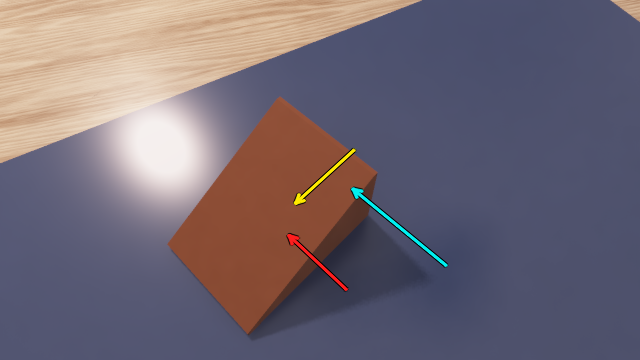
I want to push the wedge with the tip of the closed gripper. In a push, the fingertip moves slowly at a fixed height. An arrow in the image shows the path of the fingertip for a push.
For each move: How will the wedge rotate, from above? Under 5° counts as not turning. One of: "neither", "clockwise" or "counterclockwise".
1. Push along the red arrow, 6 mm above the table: clockwise
